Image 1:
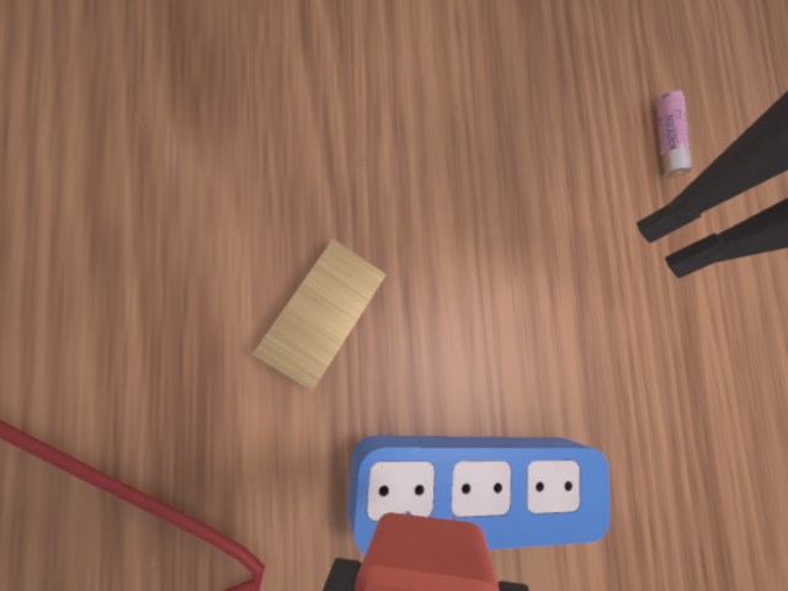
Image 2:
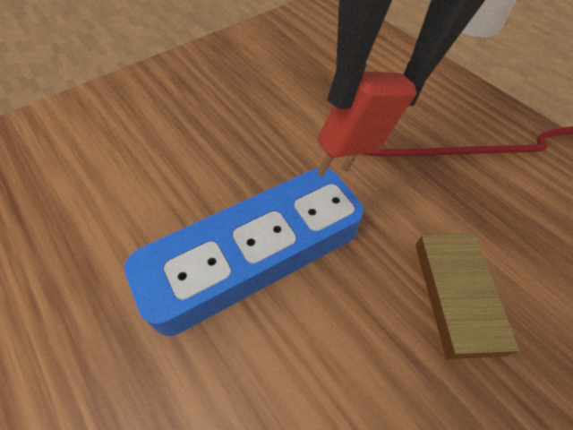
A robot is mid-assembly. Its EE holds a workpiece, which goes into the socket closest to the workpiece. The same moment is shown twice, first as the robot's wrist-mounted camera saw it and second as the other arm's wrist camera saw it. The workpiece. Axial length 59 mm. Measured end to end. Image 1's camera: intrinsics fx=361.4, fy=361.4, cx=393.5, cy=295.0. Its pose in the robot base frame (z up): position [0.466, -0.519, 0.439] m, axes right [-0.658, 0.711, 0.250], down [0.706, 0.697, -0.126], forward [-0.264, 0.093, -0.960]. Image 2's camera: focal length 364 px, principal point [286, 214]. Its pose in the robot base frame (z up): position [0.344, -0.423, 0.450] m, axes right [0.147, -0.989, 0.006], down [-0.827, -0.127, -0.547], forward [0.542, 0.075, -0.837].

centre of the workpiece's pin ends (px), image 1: [430, 519]
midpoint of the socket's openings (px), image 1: [401, 490]
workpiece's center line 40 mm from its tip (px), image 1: [428, 574]
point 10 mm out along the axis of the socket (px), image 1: [407, 498]
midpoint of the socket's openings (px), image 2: [324, 206]
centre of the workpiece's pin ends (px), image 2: [332, 171]
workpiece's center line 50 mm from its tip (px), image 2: [377, 96]
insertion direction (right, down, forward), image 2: [-0.01, 0.55, 0.84]
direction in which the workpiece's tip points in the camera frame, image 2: [-0.34, 0.64, 0.69]
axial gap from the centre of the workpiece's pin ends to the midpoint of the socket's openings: 39.7 mm
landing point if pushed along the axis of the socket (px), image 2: [326, 210]
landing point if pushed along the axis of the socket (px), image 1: [403, 483]

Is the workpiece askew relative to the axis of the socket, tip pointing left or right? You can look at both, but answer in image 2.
left

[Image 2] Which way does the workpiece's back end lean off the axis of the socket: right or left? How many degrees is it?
right, 17°

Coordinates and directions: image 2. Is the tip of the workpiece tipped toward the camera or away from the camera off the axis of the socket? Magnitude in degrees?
toward, 13°

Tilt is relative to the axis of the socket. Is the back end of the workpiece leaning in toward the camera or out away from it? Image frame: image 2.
away

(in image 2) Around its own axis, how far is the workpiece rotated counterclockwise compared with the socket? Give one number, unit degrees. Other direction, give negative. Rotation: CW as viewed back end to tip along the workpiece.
0

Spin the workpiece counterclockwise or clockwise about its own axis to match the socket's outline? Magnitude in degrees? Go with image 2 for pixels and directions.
0°

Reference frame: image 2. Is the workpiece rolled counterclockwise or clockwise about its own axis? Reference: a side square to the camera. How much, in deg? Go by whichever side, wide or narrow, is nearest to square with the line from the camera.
clockwise, 34°

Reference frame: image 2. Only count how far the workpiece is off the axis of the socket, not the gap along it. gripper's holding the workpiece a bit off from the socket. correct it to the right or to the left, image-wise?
to the left

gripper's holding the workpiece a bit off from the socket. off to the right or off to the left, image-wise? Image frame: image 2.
to the right
